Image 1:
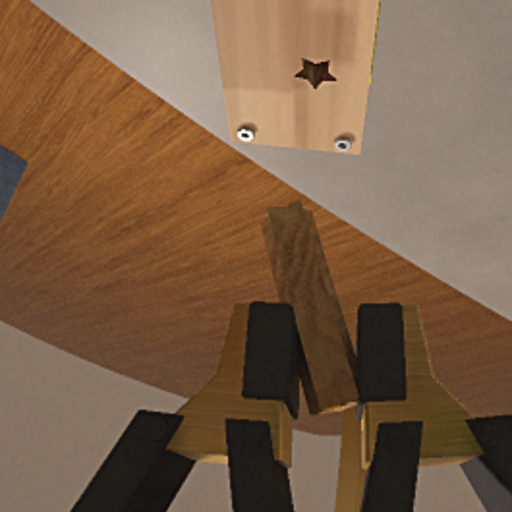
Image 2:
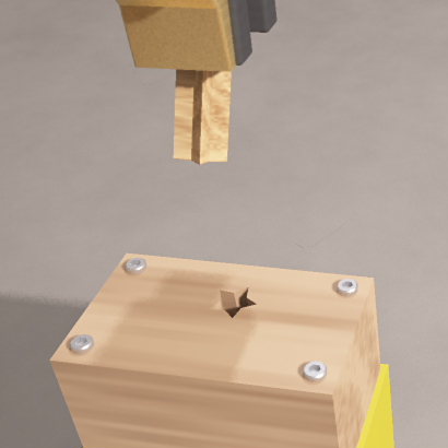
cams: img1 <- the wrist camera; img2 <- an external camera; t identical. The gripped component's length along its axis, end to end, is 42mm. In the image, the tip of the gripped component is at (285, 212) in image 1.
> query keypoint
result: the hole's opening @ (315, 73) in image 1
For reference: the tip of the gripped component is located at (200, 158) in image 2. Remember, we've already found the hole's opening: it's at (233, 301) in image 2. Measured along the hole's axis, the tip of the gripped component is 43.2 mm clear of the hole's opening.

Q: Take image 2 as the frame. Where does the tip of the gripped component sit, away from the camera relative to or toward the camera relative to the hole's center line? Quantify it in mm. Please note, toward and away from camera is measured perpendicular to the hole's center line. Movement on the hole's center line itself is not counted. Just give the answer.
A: Toward, 1.1 mm
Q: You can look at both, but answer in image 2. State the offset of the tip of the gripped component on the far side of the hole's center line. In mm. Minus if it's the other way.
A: -1.1
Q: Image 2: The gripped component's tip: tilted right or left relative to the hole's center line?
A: Left
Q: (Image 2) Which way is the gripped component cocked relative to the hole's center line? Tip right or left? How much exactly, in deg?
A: Left, 13 degrees
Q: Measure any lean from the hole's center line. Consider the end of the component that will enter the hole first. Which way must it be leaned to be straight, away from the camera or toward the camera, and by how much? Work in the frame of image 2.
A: Away from the camera, 17°
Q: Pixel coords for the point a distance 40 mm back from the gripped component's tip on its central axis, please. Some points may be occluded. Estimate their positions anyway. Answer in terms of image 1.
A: (337, 396)
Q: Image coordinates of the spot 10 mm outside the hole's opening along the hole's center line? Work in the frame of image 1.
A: (310, 100)
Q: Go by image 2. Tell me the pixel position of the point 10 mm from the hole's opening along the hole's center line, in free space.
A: (227, 270)
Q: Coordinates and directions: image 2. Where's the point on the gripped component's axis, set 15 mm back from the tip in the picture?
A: (203, 91)
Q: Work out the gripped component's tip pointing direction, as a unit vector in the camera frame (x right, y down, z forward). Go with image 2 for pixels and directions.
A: [-0.11, 0.95, 0.28]
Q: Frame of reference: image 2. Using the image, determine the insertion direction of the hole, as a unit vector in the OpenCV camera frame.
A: [0.02, 0.80, 0.59]
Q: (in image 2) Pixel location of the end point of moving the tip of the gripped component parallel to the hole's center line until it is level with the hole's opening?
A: (230, 305)
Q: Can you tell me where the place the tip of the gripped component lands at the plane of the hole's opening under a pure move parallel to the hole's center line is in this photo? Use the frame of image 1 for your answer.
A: (310, 72)
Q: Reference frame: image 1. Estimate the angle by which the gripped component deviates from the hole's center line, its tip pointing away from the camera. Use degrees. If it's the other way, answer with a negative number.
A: -2
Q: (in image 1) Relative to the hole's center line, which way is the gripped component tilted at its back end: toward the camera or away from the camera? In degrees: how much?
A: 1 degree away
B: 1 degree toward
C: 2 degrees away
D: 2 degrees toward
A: C
